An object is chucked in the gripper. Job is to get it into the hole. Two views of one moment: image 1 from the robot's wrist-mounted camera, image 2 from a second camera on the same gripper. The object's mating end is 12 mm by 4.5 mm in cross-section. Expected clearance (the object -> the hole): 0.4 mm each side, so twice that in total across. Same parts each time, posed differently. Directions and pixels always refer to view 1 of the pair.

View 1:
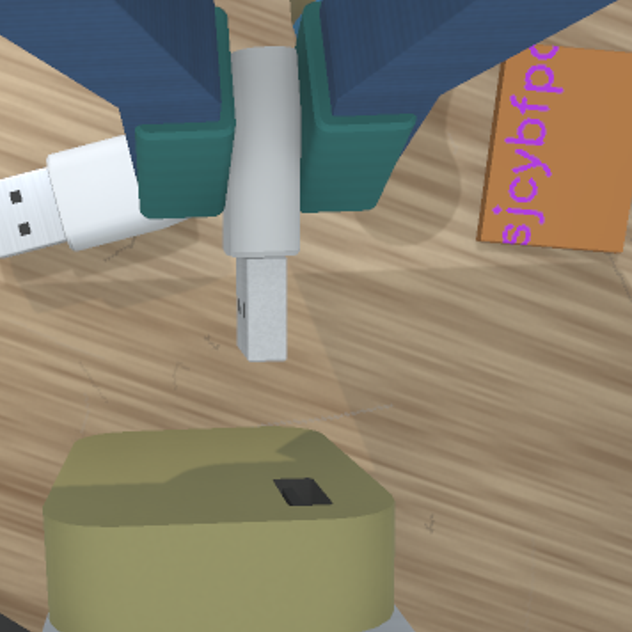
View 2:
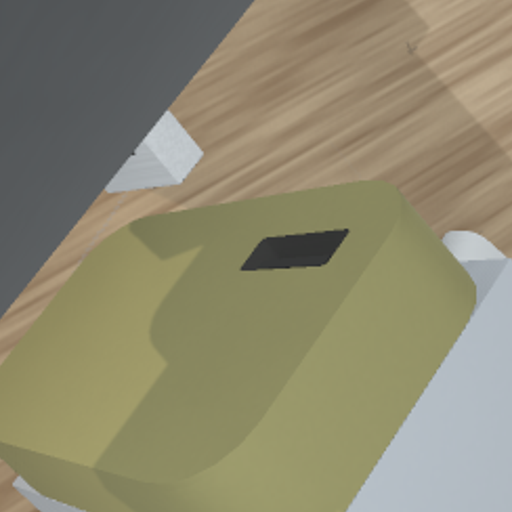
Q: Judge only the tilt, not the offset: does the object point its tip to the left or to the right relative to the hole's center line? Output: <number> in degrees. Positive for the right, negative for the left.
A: -1
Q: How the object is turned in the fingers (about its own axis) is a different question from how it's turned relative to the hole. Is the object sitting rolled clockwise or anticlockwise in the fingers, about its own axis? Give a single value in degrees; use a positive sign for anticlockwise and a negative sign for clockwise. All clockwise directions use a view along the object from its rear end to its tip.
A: 0
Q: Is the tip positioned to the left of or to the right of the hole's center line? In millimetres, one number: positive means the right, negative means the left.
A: -4.6
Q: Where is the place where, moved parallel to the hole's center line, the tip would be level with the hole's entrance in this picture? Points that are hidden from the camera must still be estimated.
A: [263, 486]

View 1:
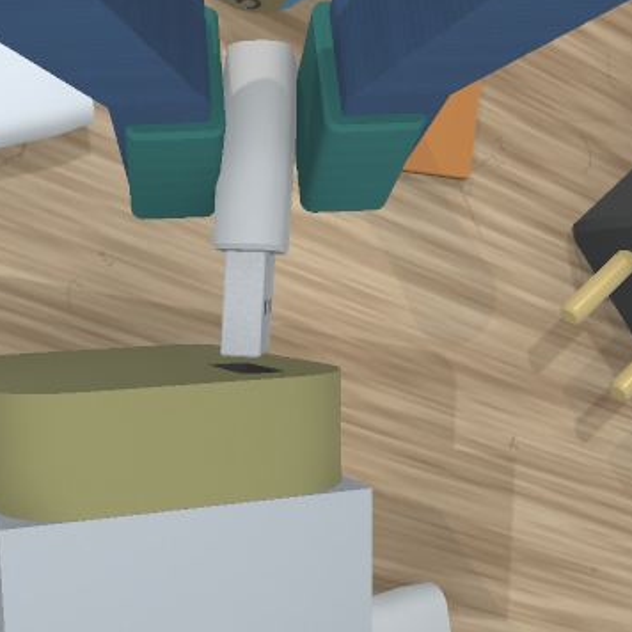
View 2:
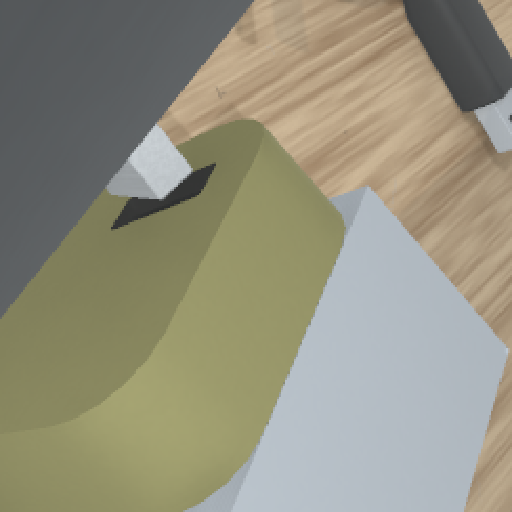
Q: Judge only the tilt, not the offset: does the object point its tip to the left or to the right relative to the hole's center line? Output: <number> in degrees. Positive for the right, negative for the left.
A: -5
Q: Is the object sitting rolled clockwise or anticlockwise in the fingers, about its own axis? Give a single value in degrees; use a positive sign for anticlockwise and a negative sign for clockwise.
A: -14
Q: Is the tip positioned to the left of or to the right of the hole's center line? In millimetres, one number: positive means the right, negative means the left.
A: +0.2
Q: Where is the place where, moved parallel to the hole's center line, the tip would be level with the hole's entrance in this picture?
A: [246, 367]

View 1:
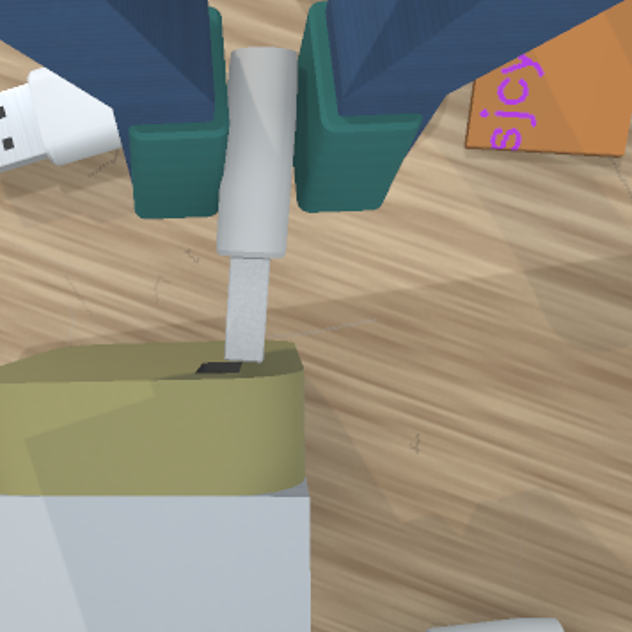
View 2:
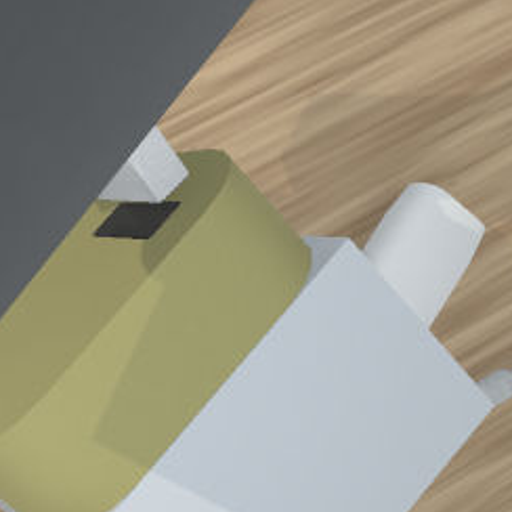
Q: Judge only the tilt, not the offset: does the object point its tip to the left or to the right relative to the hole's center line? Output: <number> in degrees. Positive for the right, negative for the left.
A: -5
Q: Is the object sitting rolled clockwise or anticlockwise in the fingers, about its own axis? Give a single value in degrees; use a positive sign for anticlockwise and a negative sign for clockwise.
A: -8
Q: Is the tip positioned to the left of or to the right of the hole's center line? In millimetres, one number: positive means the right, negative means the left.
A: +3.1
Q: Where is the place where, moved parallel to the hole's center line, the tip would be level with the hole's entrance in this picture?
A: [244, 366]

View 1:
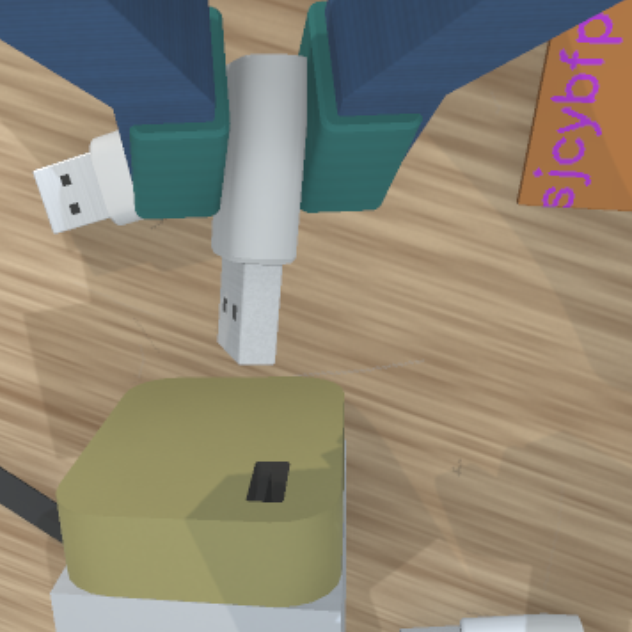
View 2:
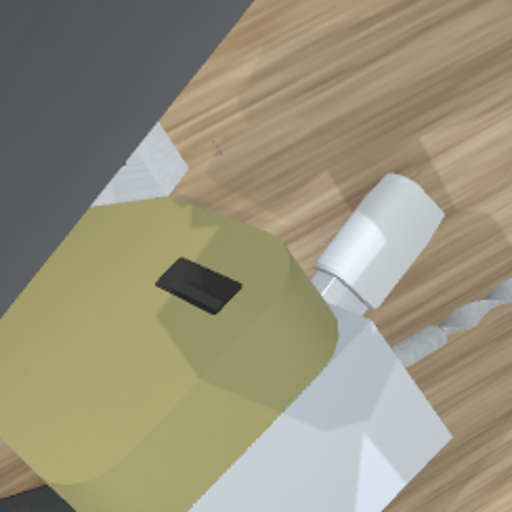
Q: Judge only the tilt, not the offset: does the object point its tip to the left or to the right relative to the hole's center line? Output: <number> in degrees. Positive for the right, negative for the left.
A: -7
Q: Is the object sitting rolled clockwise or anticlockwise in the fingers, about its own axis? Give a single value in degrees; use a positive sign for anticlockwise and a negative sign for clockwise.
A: +7
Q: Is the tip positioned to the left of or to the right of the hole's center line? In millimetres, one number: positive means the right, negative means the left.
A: -2.4
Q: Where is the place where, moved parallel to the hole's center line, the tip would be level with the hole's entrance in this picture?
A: [253, 510]

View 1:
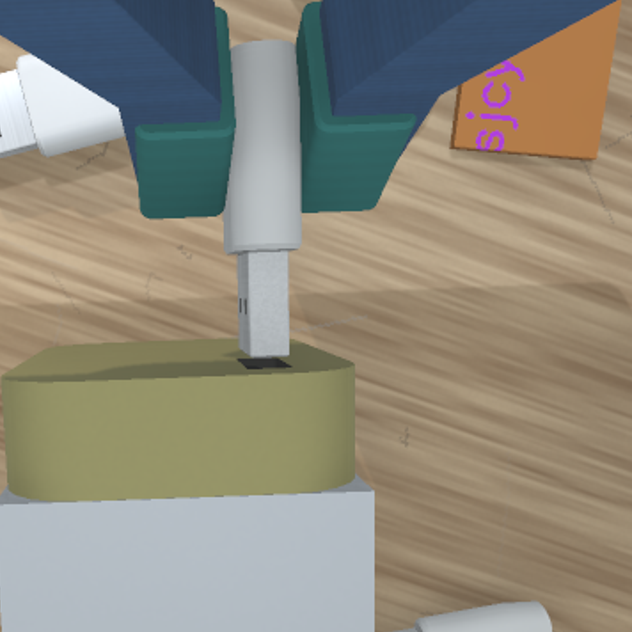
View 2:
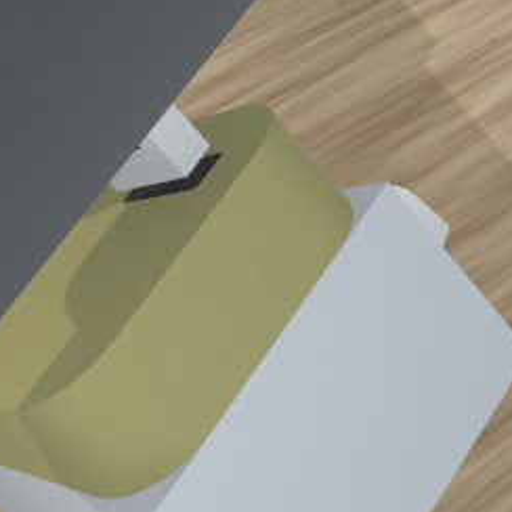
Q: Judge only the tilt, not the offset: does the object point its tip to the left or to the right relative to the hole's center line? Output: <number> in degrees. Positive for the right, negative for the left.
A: 0
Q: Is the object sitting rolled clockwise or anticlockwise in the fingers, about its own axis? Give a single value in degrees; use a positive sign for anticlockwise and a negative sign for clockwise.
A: 0
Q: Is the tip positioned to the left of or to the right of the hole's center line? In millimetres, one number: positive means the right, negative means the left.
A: 0.0
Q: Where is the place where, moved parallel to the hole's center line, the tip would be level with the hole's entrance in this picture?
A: [263, 362]
